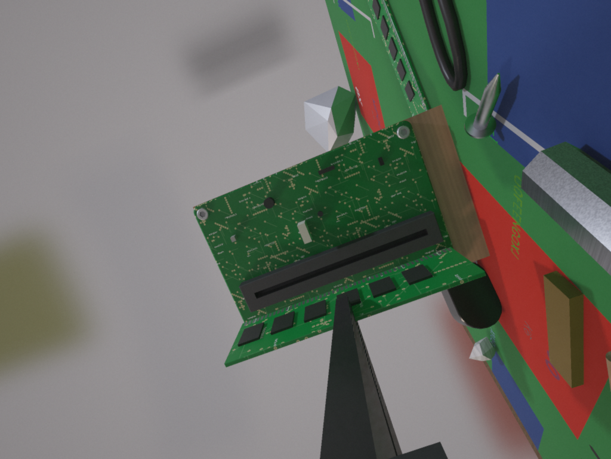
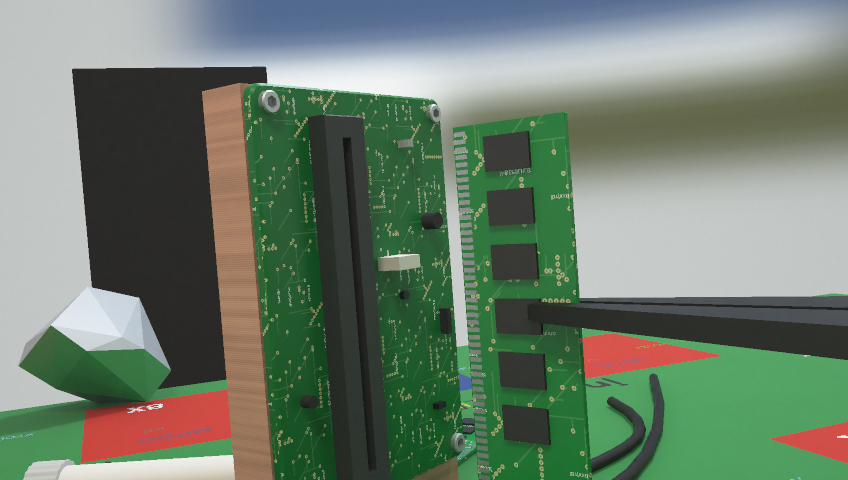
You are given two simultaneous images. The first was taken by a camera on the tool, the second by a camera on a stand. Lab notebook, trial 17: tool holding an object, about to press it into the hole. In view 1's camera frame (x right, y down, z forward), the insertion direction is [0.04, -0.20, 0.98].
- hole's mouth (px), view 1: (338, 264)
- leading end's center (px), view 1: (343, 287)
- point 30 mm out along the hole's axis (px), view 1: (342, 283)
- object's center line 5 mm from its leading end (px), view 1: (344, 292)
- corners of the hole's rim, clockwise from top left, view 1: (255, 292), (425, 228), (427, 235), (257, 298)
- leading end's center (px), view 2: (467, 309)
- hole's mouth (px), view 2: (359, 306)
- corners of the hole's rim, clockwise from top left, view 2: (342, 139), (351, 139), (376, 467), (368, 471)
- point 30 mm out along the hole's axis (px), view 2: (441, 307)
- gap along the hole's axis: 37.9 mm
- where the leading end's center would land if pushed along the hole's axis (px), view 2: (361, 307)
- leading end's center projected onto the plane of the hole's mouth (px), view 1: (339, 263)
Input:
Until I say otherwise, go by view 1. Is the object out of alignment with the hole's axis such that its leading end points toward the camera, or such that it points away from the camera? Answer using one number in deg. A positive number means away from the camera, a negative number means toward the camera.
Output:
0
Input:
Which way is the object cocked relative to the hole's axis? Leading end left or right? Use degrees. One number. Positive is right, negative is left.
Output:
0
